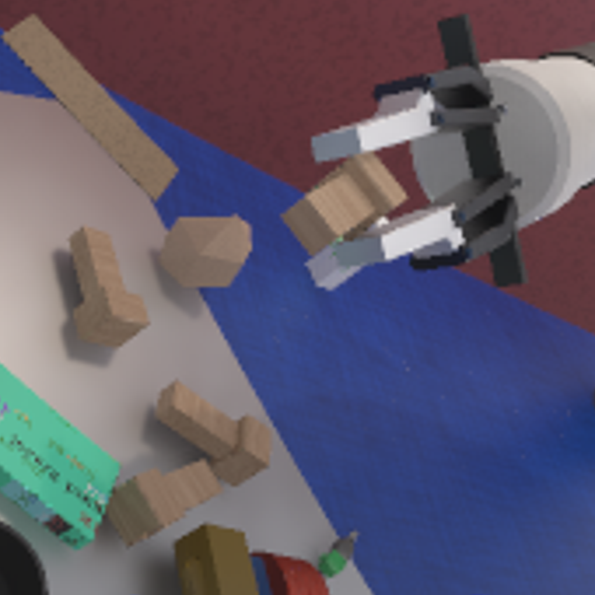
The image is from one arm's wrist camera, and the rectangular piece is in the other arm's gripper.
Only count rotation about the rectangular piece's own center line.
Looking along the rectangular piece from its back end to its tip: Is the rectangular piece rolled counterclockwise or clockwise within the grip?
clockwise
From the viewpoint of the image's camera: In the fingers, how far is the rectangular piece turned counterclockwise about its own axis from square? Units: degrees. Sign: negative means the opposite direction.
25.7
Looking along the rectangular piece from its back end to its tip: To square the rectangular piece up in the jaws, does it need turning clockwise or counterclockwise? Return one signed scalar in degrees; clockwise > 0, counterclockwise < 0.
-25.7
